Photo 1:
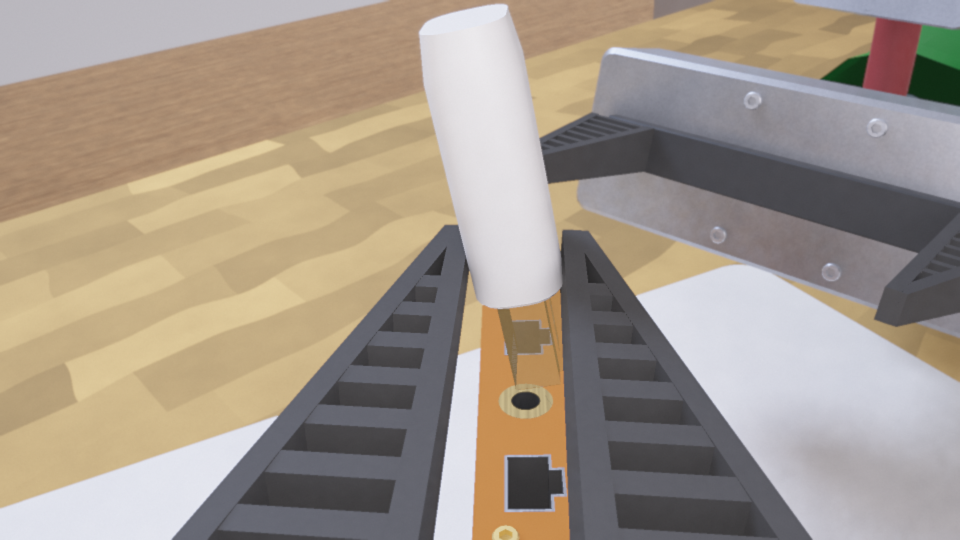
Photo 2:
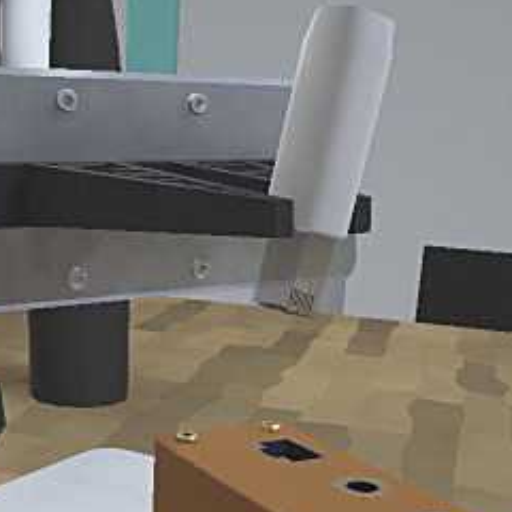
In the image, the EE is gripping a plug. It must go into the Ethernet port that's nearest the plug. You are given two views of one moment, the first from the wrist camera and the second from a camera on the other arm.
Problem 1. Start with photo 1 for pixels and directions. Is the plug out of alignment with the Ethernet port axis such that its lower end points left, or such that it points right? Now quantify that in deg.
right, 9.5 degrees
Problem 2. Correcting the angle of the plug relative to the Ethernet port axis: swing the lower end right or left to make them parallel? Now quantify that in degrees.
left, 9.5 degrees
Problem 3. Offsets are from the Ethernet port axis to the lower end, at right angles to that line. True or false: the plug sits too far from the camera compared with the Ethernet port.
False
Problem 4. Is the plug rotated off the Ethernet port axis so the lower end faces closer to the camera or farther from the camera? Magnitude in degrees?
closer, 2.5 degrees
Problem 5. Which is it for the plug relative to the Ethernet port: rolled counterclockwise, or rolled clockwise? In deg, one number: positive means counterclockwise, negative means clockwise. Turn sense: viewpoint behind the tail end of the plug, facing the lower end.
-2.0
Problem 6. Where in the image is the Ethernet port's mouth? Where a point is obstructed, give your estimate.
(528, 482)
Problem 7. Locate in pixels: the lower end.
(538, 365)
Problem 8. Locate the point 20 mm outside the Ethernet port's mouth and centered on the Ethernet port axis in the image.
(526, 390)
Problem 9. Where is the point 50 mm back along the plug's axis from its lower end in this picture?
(468, 39)
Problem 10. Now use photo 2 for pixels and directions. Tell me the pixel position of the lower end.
(284, 309)
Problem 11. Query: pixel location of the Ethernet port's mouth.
(290, 450)
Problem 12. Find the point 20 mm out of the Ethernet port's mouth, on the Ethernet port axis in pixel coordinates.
(298, 349)
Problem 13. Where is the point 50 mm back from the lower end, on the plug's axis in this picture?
(351, 30)
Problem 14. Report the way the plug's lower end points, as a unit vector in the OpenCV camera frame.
[-0.23, 0.94, 0.23]
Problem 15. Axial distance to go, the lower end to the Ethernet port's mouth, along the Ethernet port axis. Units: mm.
27 mm
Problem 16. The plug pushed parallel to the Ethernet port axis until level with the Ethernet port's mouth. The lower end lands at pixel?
(273, 446)
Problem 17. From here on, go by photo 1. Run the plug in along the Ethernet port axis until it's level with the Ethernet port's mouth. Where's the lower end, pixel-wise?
(540, 495)
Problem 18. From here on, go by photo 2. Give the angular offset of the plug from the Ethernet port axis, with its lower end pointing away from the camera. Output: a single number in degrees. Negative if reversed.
-3.5
